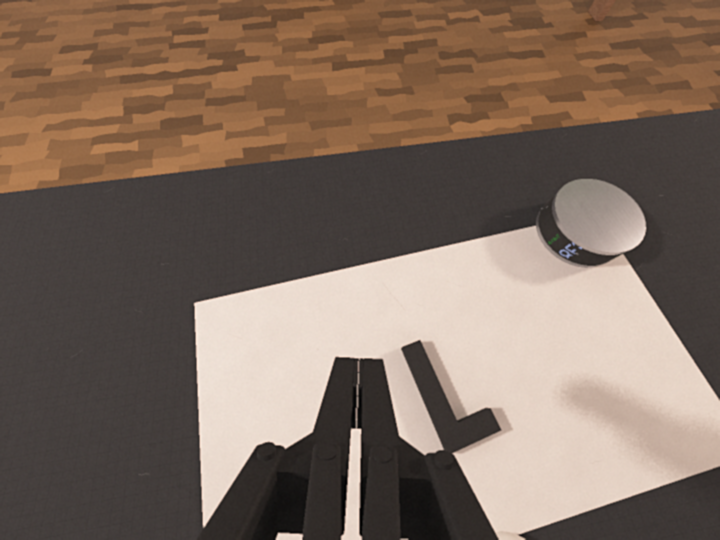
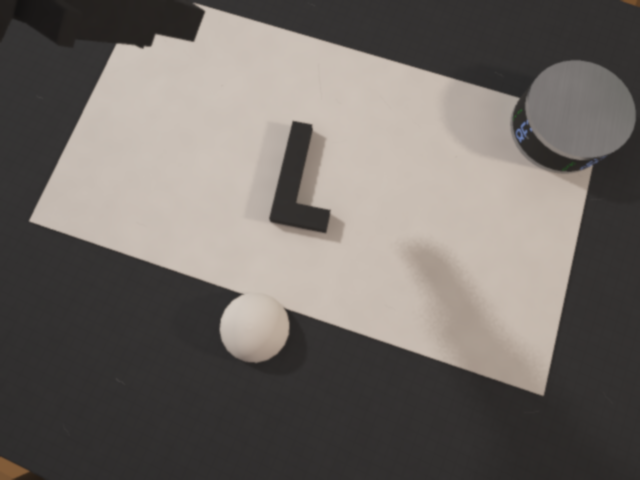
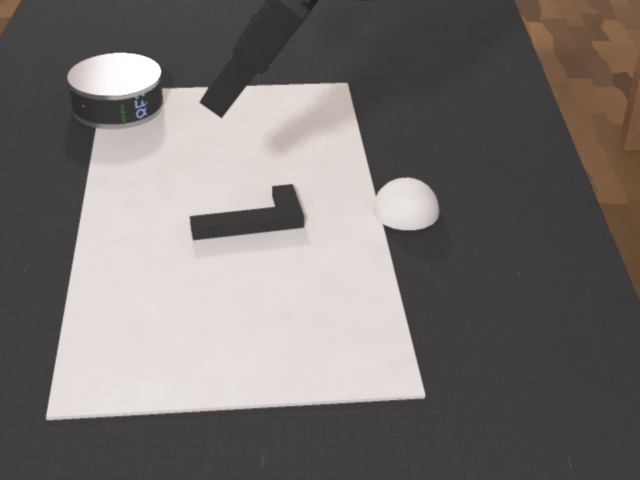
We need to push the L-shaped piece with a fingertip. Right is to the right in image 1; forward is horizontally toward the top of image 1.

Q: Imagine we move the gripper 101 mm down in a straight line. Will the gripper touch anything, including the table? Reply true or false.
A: false
